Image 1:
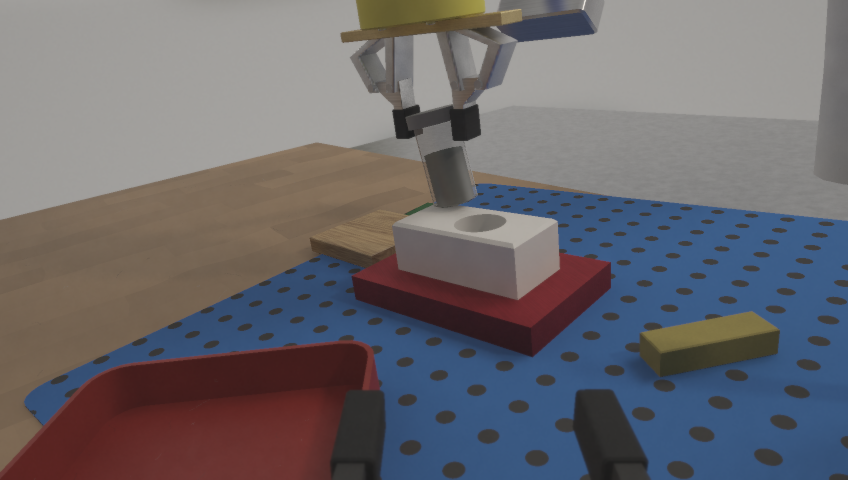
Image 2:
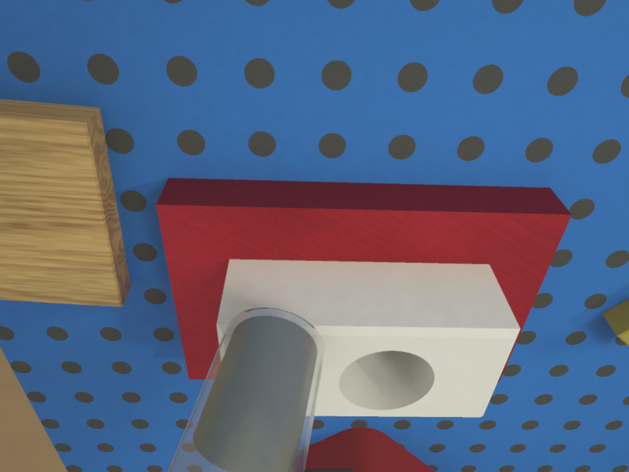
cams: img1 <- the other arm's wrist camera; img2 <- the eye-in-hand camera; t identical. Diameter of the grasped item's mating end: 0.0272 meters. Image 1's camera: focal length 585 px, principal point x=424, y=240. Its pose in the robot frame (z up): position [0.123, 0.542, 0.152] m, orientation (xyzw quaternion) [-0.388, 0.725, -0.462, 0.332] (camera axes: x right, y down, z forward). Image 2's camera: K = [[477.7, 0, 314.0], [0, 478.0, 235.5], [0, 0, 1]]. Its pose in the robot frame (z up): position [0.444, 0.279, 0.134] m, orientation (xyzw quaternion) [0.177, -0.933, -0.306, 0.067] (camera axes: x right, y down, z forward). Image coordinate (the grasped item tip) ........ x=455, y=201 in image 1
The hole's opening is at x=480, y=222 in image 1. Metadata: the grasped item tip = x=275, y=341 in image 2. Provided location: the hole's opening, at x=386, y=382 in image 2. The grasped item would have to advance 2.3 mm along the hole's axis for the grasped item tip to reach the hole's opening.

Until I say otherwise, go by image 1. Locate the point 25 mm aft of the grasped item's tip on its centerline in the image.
x=445, y=161
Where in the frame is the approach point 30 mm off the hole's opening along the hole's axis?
x=474, y=169
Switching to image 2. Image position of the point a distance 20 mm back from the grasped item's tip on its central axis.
x=256, y=406
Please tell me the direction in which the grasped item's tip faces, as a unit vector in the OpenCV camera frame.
[0.16, -0.59, 0.79]
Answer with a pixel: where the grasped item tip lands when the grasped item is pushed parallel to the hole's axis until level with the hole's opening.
x=276, y=334
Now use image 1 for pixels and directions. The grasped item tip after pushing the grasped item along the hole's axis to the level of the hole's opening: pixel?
x=456, y=204
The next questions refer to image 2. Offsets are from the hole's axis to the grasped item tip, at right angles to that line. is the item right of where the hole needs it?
no
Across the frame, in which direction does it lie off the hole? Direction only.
left
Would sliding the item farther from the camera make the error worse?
No
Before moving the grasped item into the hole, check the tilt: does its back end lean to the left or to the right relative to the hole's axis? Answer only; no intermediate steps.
left
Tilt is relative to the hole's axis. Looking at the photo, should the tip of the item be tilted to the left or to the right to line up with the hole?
To the left.
